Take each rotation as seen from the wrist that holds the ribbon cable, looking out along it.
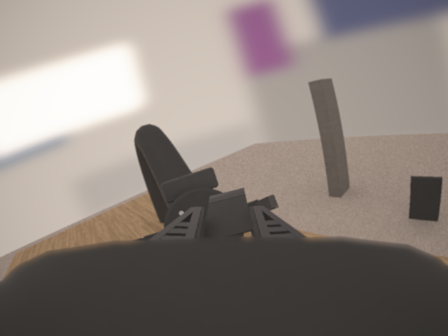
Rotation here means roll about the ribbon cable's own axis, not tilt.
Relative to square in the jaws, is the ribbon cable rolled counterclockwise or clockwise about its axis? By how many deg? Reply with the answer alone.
14.2 degrees counterclockwise
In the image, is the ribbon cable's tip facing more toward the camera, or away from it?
Away
